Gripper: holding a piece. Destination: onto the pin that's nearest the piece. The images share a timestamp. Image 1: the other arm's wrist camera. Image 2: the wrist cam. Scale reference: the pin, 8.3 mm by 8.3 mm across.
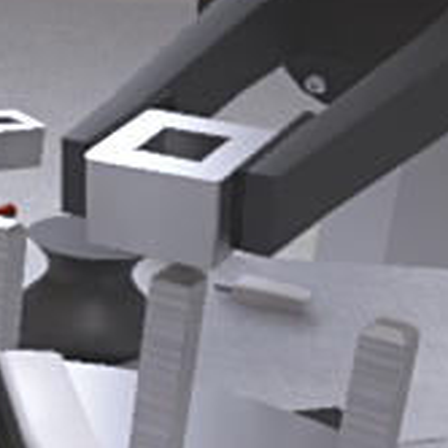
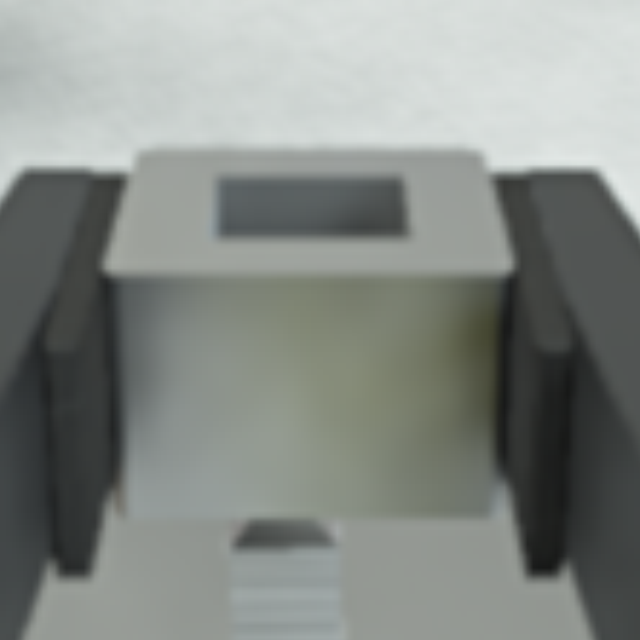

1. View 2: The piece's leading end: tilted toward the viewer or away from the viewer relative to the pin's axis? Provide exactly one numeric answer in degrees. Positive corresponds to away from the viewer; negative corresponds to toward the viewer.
-8

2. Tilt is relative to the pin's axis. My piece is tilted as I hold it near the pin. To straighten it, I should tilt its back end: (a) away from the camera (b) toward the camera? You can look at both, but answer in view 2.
b

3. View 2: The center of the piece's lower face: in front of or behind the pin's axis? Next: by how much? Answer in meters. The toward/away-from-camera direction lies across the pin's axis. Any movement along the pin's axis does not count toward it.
0.0019 m in front

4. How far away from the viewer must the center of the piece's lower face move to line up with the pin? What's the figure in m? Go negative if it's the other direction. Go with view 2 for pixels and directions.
0.0019

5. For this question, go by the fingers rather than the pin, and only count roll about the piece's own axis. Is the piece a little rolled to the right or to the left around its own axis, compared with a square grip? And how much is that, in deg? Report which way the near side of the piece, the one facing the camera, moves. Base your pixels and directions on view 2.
0°

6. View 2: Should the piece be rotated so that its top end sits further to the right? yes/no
no

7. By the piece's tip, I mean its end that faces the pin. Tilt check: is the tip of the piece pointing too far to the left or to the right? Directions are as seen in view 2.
left
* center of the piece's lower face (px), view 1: [178, 229]
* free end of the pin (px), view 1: [180, 268]
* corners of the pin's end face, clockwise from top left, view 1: [163, 269], [174, 262], [198, 268], [187, 275]
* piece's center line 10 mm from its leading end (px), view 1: [180, 183]
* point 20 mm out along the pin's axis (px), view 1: [194, 171]
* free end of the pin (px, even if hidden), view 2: [283, 498]
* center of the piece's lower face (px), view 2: [310, 435]
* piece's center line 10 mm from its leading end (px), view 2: [309, 311]
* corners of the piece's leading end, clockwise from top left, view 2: [144, 362], [477, 362], [506, 521], [112, 521]
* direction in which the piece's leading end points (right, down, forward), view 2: [0.00, 0.93, 0.36]
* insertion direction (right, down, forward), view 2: [0.03, 0.87, 0.49]
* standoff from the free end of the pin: 0.0071 m
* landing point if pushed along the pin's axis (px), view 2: [312, 512]
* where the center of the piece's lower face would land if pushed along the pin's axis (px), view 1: [174, 263]

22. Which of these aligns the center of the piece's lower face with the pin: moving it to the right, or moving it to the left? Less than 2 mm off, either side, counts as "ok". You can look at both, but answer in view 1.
ok
